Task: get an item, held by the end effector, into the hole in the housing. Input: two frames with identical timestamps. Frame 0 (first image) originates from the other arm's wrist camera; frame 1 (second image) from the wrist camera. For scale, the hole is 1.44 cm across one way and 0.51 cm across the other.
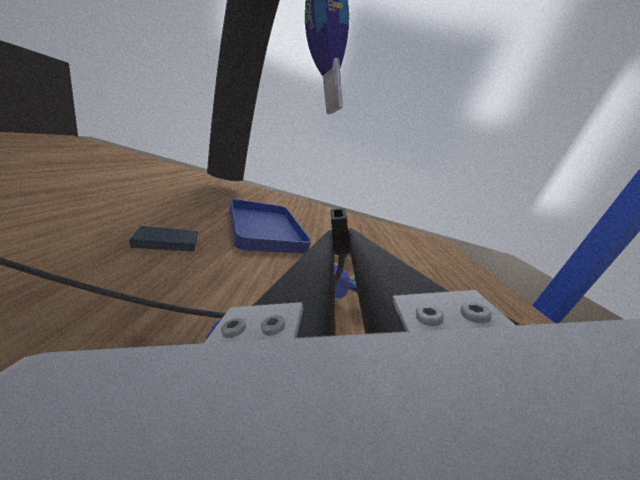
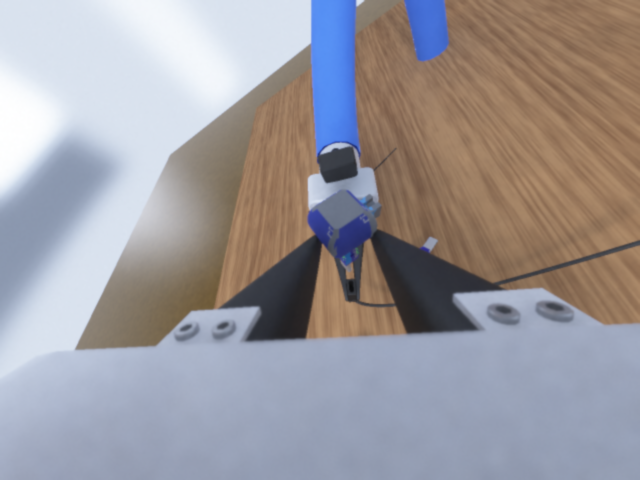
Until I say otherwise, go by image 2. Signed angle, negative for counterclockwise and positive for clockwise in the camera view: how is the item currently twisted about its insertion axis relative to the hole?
-32°
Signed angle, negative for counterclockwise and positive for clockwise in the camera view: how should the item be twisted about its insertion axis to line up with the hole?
32°
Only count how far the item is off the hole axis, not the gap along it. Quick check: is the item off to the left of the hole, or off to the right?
It's off to the left.
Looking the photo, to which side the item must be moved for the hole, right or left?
Right
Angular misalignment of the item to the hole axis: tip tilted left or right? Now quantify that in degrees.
0 degrees
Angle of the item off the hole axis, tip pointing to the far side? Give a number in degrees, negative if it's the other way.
9
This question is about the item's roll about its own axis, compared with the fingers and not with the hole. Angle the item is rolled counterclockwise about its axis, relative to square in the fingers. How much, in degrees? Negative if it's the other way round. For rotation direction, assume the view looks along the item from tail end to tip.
31
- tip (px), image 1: [334, 110]
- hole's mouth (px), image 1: [338, 213]
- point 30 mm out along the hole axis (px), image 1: [333, 160]
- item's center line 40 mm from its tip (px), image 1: [325, 13]
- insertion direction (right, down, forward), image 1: [0.13, 0.89, 0.43]
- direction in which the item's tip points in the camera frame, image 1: [0.13, 0.95, 0.28]
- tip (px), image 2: [346, 266]
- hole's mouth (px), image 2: [351, 286]
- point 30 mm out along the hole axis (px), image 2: [350, 273]
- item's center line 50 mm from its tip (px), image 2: [343, 241]
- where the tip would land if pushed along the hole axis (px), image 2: [348, 290]
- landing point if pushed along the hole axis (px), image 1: [343, 210]
